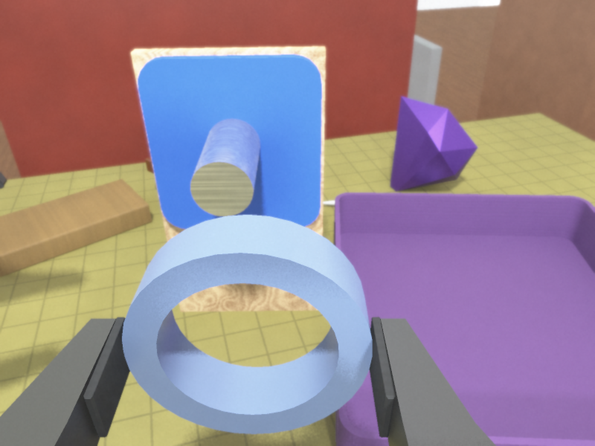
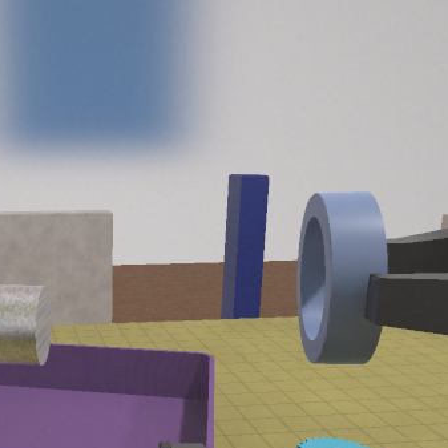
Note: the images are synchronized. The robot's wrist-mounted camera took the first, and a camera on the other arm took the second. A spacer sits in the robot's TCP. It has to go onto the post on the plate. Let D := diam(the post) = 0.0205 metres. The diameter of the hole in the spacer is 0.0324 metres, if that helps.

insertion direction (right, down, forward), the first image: [0.00, -0.55, 0.84]
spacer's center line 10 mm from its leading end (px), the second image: (352, 278)
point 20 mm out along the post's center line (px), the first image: (213, 223)
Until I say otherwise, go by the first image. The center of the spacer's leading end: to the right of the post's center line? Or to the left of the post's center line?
right
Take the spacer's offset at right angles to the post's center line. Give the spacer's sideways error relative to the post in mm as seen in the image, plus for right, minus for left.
+13.2 mm
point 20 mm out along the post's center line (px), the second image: (121, 328)
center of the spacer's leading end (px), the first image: (253, 310)
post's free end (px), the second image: (44, 325)
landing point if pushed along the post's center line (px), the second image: (54, 272)
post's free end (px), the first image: (221, 190)
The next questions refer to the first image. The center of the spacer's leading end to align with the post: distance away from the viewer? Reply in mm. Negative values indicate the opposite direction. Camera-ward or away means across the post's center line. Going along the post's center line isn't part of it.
14.3
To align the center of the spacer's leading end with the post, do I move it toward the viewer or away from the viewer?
away
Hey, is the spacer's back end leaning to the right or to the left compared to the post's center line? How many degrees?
left, 1 degree
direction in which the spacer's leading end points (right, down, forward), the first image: [0.00, -0.52, 0.86]
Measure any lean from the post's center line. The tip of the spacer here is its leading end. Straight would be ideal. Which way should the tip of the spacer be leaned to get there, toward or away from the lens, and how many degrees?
Toward the lens, 2°
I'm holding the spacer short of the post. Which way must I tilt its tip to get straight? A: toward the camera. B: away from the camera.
A
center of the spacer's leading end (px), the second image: (311, 278)
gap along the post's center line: 68.4 mm
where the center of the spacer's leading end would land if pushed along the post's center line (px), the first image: (269, 159)
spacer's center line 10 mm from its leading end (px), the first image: (249, 346)
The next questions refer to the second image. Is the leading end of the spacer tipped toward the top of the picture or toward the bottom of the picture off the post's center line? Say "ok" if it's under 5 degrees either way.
ok
